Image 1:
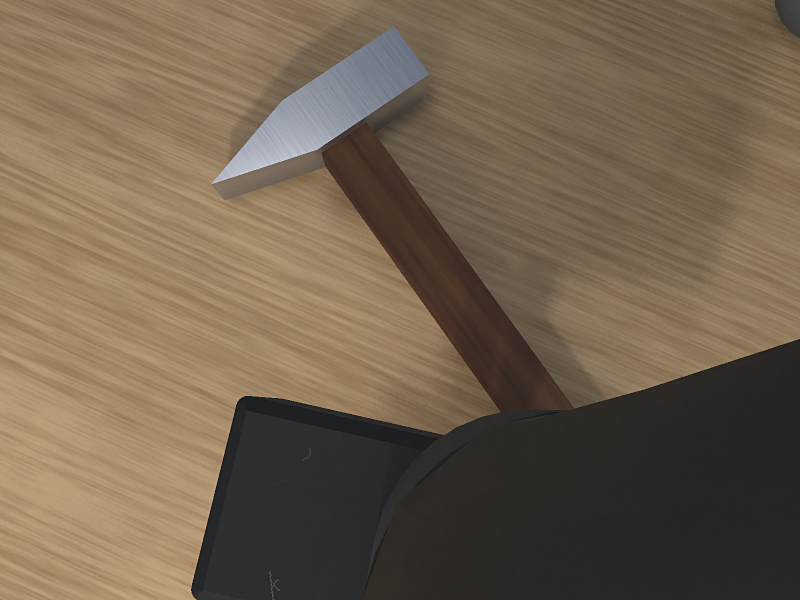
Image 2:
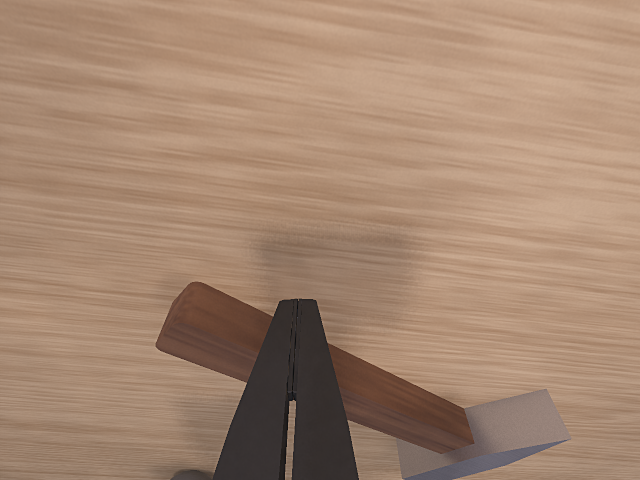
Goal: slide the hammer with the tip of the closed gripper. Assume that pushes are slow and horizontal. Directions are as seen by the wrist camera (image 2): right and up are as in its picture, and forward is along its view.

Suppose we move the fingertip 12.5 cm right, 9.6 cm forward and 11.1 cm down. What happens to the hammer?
It slides, and turns clockwise by about 45° (seen from above).

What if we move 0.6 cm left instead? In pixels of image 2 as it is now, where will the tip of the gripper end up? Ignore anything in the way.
[280, 303]

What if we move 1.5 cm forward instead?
[301, 295]
